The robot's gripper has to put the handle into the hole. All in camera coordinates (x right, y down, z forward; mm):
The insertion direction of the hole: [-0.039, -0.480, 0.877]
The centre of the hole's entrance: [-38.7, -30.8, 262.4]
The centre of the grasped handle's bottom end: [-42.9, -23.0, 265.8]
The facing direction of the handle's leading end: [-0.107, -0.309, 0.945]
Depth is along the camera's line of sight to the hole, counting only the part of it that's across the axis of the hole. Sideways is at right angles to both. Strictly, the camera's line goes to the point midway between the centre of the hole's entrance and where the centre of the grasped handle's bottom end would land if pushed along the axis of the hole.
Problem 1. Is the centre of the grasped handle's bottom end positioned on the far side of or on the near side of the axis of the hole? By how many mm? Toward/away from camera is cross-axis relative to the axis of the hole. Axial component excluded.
far side, 9 mm
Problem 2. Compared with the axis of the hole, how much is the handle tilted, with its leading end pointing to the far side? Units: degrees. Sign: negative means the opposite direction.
+11
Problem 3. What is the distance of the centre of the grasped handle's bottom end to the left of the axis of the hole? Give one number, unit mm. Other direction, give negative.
+2
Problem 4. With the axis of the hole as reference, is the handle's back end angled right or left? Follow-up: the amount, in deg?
right, 1°
